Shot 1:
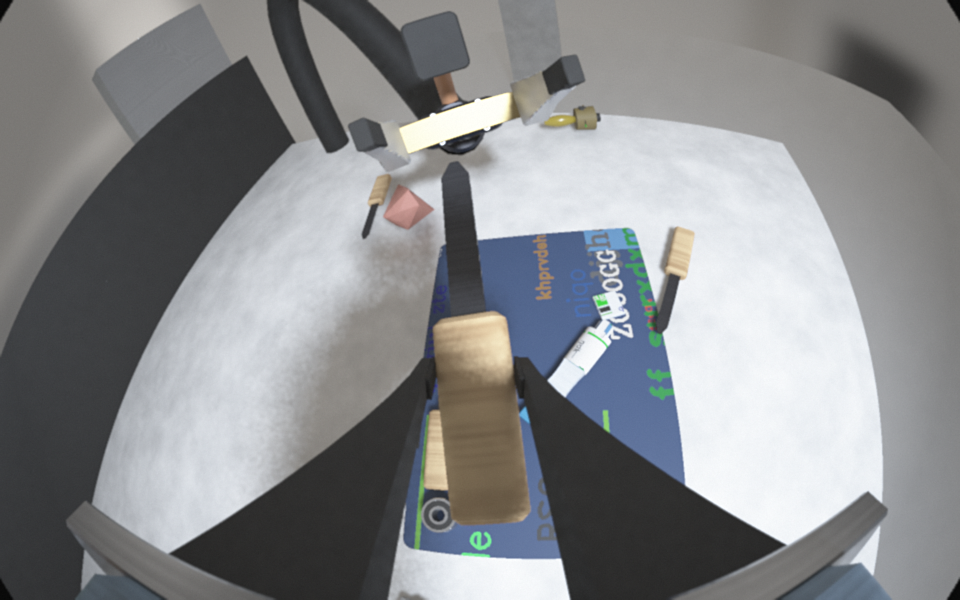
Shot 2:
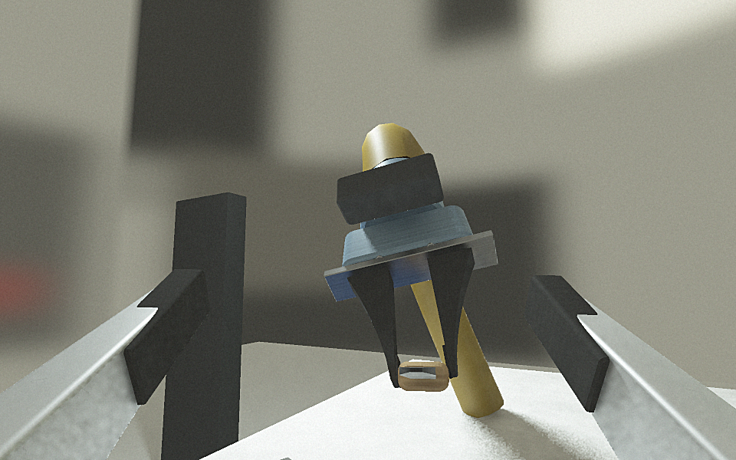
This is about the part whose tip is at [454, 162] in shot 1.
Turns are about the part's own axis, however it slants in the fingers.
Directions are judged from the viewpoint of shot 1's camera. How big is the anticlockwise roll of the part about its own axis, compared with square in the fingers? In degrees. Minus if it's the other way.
10
